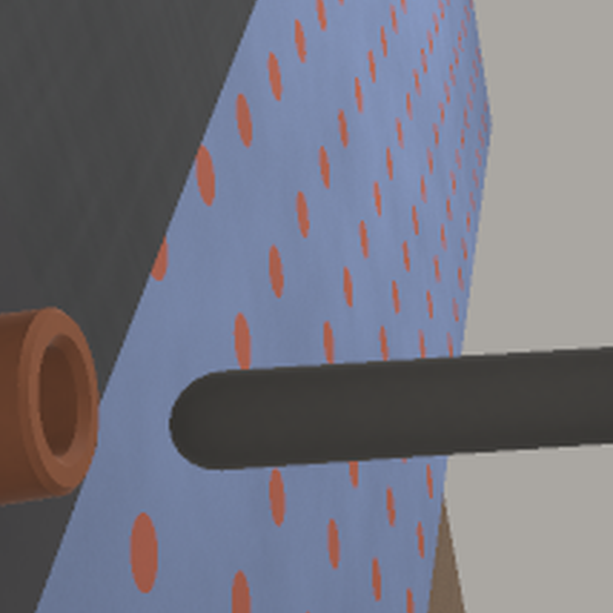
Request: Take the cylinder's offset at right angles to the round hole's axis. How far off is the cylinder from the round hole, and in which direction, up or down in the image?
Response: 2 mm down

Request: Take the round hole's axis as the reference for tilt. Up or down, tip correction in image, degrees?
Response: Down 5°

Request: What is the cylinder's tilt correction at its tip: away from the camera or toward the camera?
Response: The tip needs 2° toward the camera.

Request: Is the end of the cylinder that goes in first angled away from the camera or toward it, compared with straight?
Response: away

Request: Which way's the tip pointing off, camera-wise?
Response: Away from the camera.

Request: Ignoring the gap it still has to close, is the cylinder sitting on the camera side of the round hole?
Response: No

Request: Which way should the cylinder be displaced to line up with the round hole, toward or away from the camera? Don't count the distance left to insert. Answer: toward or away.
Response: toward

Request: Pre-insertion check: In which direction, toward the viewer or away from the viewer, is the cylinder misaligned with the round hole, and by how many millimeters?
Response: Away from the viewer, 4 mm
